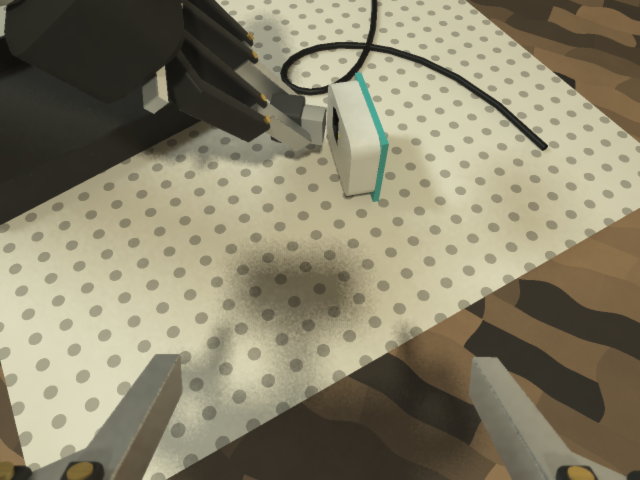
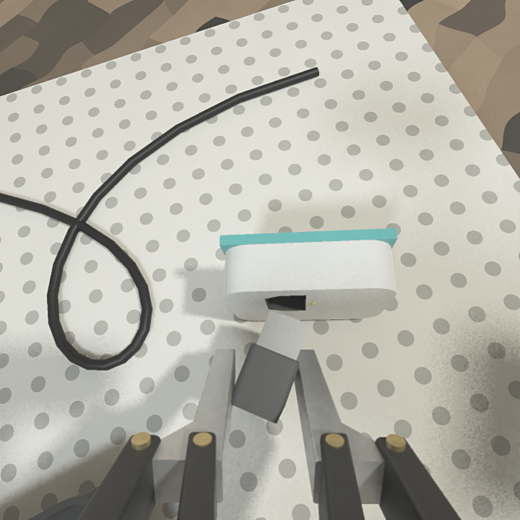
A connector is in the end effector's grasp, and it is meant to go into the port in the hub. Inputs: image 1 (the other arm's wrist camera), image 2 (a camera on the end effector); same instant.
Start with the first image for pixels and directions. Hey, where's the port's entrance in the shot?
(335, 124)
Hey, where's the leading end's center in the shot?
(324, 124)
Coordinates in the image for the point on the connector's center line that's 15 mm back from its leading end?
(301, 121)
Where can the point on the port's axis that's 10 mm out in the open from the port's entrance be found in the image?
(320, 126)
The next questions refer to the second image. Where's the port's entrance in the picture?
(286, 303)
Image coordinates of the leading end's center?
(287, 321)
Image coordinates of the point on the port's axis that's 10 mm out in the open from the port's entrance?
(286, 329)
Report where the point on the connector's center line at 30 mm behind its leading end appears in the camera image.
(257, 400)
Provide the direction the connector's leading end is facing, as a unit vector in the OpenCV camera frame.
[0.37, -0.88, 0.30]
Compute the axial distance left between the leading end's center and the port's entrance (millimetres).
7.4 mm
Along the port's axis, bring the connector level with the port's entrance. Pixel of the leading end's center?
(286, 302)
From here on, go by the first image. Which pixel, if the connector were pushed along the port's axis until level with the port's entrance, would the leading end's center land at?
(335, 123)
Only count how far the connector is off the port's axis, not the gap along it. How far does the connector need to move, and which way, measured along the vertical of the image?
0.9 mm toward the bottom
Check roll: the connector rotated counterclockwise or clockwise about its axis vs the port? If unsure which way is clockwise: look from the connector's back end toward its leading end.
clockwise
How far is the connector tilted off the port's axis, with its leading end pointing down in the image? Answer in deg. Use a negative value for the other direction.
15.9
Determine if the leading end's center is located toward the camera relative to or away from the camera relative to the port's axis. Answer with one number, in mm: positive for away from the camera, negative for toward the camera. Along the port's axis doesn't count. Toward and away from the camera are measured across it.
-1.4
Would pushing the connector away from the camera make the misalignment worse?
No
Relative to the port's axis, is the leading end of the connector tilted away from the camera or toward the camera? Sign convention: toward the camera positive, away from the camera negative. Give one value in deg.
14.9
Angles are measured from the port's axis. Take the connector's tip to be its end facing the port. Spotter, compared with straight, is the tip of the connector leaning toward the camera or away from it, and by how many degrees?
Toward the camera, 14.9°
